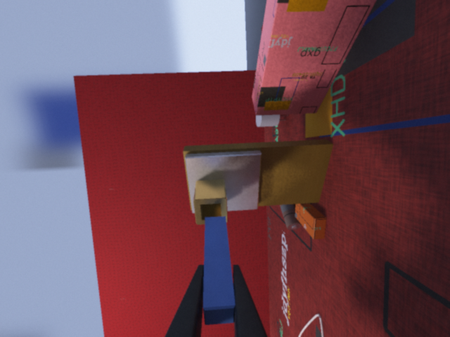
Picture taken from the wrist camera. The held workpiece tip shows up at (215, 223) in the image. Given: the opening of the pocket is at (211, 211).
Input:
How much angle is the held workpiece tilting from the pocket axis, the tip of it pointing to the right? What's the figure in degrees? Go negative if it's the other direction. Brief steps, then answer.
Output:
Tip at (215, 223)
50 mm back along its center line: (218, 291)
If it were straight, that would be at (217, 291)
The difference has a component of 0.8 px to the right
At about 1.89 px/mm, that's 0.8 / 1.89 = 0.4 mm
Its back end leans asin(0.4 / 50) = 0° that way
So: 0

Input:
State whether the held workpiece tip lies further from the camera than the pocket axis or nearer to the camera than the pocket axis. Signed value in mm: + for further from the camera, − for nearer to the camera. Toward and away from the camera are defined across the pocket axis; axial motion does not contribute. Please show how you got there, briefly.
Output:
Tip at (215, 223), pocket at (211, 211)
Gap along the axis ≈ 11.6 mm
Pushed straight in, it lands at (215, 213)
Its miss has a component of 1.5 px further from the camera
Scale that way ≈ 0.97 px/mm
Offset = 1.5 / 0.97 = 1.5 mm
So: +1.5
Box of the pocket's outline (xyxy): [200, 203, 221, 220]
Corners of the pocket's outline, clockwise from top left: (200, 204), (220, 203), (221, 219), (201, 220)
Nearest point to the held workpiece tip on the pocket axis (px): (211, 222)
